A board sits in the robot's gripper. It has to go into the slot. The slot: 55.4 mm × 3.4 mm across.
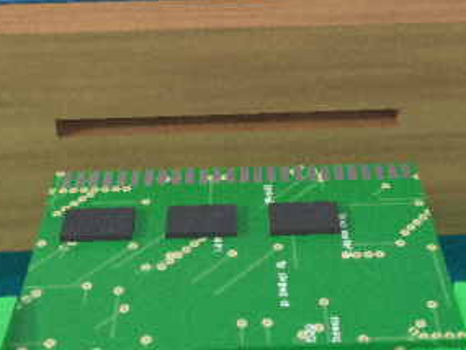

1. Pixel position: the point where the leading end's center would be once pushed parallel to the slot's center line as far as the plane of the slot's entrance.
(235, 127)

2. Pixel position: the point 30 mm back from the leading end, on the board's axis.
(238, 322)

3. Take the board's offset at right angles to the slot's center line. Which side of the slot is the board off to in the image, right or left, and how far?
Right, 0.9 mm

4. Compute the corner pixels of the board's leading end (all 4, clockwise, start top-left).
(60, 171), (409, 161), (408, 170), (60, 180)

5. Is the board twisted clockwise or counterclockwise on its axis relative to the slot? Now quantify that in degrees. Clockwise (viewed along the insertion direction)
clockwise, 1°

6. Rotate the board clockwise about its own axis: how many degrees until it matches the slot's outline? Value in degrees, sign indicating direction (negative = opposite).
-1

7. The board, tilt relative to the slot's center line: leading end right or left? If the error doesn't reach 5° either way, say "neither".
neither

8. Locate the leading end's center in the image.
(235, 170)

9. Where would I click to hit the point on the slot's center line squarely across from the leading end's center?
(229, 166)

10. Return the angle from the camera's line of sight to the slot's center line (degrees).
33°

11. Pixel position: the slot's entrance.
(229, 123)

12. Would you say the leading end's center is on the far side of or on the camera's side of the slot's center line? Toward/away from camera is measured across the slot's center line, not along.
far side

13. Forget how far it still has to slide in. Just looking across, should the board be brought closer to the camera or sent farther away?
closer

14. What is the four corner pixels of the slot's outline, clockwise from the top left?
(55, 119), (400, 108), (399, 126), (57, 138)
